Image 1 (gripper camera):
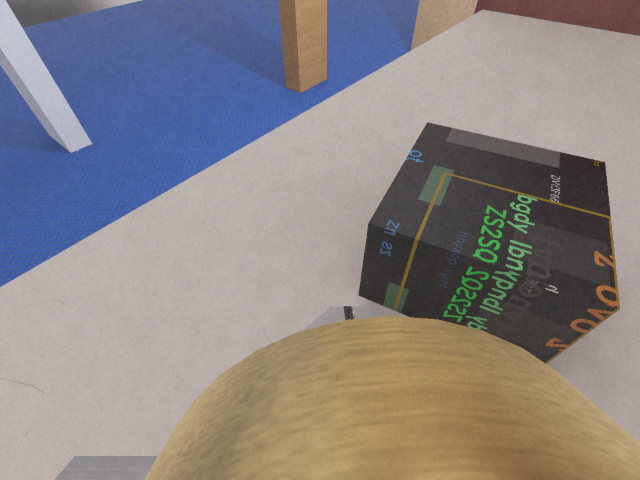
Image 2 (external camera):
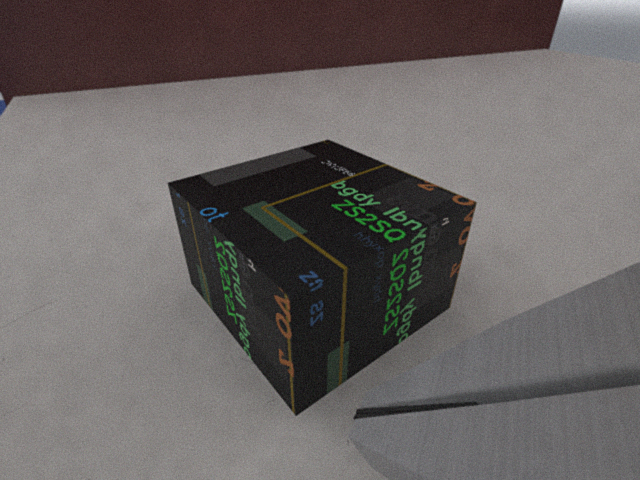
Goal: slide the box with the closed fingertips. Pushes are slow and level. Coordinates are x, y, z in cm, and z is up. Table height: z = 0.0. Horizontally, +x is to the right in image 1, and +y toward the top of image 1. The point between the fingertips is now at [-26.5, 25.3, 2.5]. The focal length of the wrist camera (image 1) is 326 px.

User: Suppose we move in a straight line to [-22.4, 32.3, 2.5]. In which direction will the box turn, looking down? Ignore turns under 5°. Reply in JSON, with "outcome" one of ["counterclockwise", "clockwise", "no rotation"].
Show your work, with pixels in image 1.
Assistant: The push goes from [347, 318] to [413, 206].
In image 1, it goes mostly up.
The center of mass is at [475, 231]. Projected to the push's height, it's at [473, 235].
The push's line passes left of the center of mass.
Pushing up, left of the center of mass, turns it clockwise.
Answer: {"outcome": "clockwise"}
